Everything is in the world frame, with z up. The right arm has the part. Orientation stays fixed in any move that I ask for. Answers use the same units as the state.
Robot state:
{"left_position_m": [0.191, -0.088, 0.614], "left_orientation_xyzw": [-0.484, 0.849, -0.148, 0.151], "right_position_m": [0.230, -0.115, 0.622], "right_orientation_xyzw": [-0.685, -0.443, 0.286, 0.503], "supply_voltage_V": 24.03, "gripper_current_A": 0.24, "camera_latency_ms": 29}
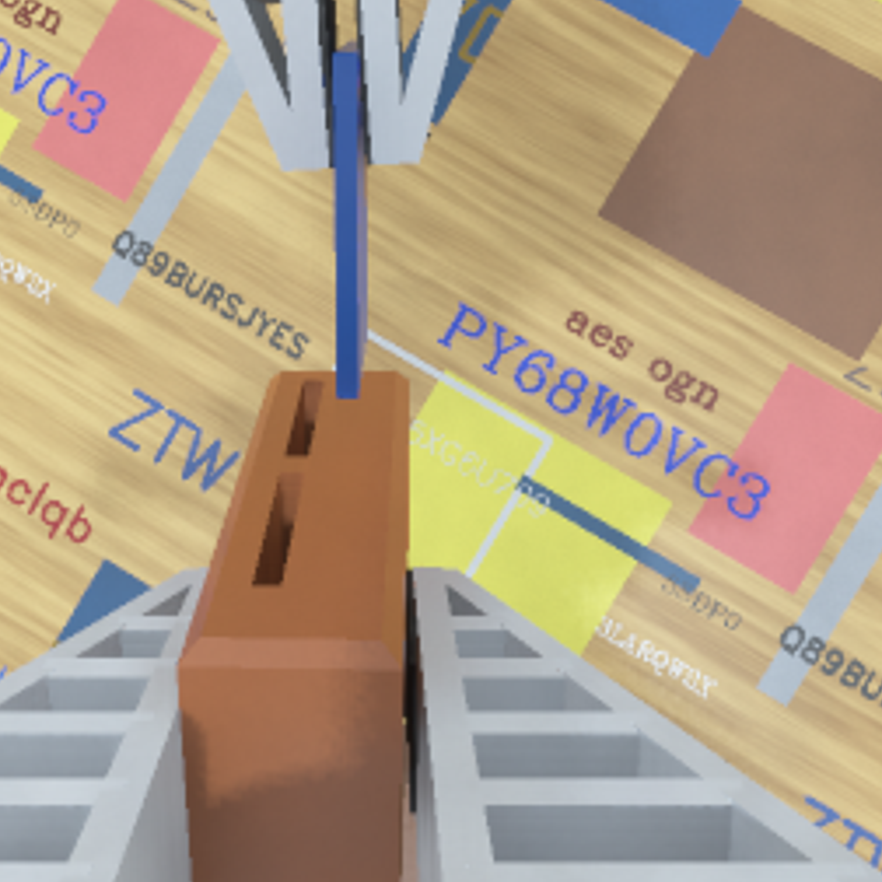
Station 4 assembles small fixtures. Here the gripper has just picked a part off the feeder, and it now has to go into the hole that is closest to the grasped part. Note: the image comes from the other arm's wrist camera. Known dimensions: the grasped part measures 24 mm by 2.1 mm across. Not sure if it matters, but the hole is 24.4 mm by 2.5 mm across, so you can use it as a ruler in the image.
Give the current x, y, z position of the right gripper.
[0.230, -0.115, 0.622]
